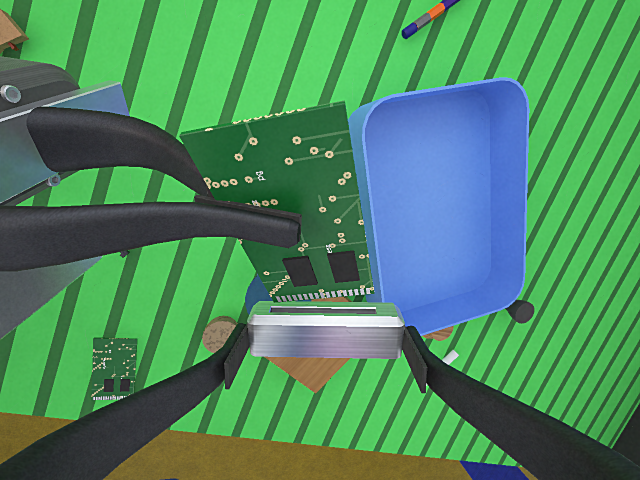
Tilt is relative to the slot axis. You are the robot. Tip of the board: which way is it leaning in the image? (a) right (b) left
a
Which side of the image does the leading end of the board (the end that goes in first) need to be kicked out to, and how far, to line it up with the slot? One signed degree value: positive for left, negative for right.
12°
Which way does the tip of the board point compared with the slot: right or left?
Right
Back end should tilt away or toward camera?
away
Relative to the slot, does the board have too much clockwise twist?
Yes.
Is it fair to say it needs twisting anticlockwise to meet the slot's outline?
Yes
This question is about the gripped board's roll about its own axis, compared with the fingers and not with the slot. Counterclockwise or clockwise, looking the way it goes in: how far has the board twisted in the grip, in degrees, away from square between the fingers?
counterclockwise, 8 degrees
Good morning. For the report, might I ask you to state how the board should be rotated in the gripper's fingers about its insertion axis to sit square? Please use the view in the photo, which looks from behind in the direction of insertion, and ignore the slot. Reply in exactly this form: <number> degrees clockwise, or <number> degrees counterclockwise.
8 degrees clockwise
